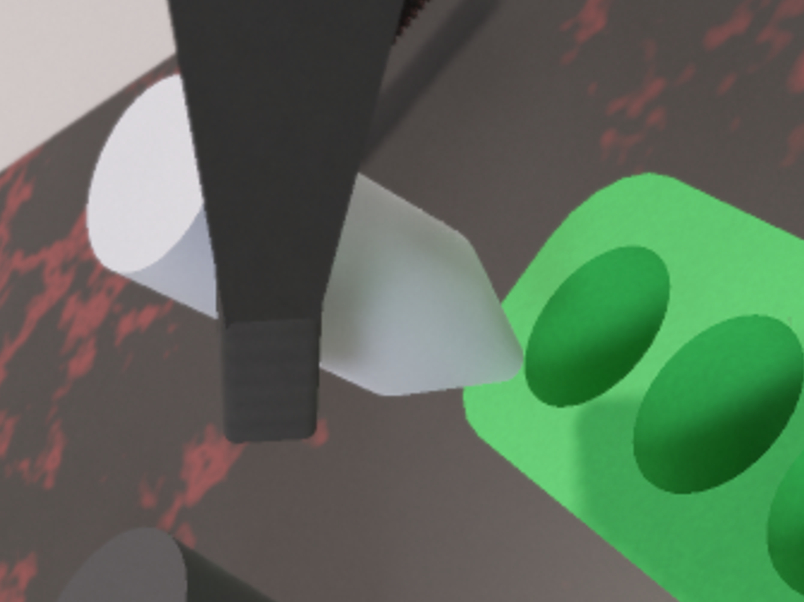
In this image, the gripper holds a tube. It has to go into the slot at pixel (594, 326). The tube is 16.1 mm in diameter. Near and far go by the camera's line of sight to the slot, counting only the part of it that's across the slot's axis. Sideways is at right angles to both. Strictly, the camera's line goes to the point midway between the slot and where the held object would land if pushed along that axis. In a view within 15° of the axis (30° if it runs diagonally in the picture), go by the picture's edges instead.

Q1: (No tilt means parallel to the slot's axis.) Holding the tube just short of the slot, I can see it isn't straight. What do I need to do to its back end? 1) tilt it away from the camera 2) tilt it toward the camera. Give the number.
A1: 1
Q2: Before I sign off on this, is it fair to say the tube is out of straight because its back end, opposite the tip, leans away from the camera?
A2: No
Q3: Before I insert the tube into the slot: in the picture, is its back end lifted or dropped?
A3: Dropped
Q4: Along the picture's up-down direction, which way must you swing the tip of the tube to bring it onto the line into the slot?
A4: Downward
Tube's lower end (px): (507, 361)
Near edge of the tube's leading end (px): (519, 370)
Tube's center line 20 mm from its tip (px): (372, 290)
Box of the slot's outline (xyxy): [524, 245, 670, 407]
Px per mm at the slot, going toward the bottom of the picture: 10.5
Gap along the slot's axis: 8.5 mm
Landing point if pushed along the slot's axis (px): (561, 401)
